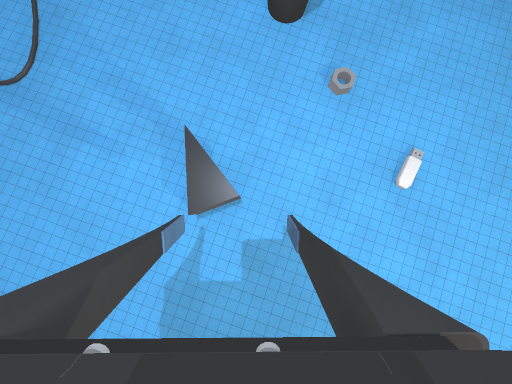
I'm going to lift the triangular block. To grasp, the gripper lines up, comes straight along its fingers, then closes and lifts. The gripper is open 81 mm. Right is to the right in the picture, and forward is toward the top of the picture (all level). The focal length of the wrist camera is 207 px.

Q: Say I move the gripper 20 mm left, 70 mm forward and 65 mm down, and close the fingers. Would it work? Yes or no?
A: Yes
